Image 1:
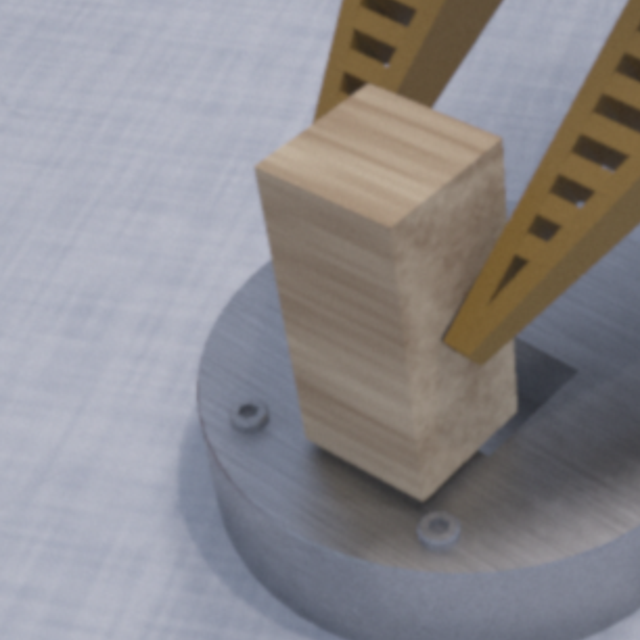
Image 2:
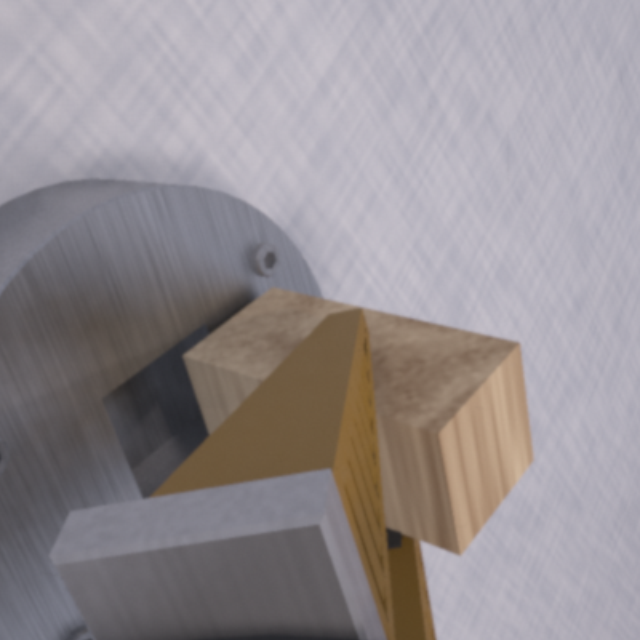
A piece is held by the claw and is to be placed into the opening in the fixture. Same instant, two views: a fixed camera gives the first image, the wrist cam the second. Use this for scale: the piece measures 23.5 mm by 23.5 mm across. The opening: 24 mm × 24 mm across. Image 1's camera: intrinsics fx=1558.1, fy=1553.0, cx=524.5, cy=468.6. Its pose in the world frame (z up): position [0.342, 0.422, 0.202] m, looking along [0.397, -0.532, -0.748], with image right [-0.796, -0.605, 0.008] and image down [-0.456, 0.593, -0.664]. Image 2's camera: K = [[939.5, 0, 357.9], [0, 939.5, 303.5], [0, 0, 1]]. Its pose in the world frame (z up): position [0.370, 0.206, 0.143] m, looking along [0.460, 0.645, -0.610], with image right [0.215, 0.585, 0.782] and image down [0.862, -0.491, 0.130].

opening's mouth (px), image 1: (476, 379)
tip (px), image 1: (411, 424)
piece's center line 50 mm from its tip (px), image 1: (380, 159)
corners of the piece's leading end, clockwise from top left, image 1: (305, 438), (401, 354), (516, 410), (423, 501)
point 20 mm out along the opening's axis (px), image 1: (474, 287)
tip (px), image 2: (245, 373)
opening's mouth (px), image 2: (177, 416)
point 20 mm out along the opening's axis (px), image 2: (260, 442)
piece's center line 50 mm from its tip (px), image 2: (483, 445)
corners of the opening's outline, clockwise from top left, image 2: (101, 398), (205, 322), (242, 432), (149, 513)
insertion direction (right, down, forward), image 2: [-0.78, -0.13, 0.61]
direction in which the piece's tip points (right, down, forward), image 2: [-0.79, -0.18, 0.59]
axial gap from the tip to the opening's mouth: 2.0 mm
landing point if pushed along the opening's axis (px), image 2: (238, 371)
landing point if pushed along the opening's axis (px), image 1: (412, 433)
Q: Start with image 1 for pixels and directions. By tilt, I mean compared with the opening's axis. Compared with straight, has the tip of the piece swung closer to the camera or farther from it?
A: closer
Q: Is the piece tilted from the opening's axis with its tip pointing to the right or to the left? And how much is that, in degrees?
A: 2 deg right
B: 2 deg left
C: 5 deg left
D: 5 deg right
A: A
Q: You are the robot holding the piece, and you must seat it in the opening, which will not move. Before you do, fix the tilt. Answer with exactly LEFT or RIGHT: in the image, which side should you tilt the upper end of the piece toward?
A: RIGHT
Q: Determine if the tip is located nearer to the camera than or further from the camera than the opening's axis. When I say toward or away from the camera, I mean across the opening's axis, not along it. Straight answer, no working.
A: nearer
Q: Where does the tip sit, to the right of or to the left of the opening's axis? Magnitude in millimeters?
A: left, 10.6 mm
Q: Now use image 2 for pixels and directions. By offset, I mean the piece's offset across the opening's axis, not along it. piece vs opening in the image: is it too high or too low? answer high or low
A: high
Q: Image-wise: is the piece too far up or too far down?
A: Too far up
